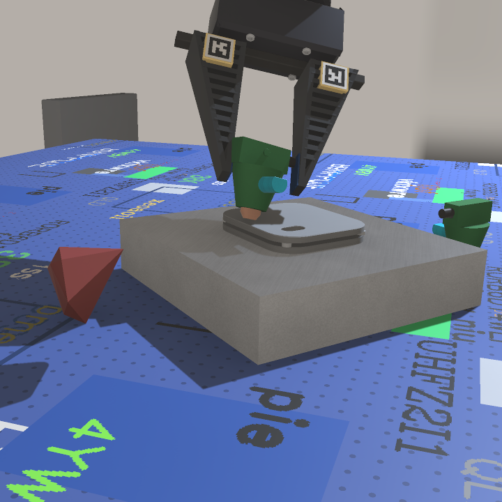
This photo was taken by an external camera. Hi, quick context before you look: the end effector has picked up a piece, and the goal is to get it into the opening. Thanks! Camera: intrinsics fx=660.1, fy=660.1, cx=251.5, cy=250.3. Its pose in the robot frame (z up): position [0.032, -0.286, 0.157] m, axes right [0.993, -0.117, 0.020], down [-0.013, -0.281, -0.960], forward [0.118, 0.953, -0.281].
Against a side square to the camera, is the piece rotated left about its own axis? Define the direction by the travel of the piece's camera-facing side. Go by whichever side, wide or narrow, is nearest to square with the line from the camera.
No

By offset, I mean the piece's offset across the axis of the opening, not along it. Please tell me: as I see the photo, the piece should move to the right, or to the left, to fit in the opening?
To the right

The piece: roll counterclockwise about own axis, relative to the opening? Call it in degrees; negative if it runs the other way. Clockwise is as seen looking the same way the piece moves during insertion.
-1

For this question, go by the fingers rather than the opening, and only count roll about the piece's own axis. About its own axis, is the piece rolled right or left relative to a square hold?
Right

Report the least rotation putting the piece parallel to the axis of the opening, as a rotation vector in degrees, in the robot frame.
[16, -11, 0]

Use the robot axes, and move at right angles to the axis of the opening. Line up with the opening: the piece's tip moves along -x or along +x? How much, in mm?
21.2 mm +x

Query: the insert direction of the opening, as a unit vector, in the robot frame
[0.00, 0.00, -1.00]

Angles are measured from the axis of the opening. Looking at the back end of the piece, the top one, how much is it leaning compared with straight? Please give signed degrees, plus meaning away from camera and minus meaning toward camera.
+17°

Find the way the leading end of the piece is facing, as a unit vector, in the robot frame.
[-0.18, -0.27, -0.94]

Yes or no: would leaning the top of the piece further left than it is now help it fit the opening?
yes

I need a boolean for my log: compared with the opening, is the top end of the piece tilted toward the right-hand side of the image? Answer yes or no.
yes

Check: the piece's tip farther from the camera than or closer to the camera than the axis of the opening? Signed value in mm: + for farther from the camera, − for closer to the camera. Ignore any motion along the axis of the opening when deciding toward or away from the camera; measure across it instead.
12.6

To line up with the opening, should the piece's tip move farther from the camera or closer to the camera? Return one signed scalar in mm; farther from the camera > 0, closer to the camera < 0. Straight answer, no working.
-12.6
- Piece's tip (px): (249, 219)
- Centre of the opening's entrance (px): (292, 228)
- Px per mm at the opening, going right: 1.9
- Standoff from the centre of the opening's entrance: 1.3 mm
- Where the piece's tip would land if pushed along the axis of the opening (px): (249, 221)
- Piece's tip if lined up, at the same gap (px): (292, 225)
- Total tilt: 19°
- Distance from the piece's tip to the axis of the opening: 26.6 mm
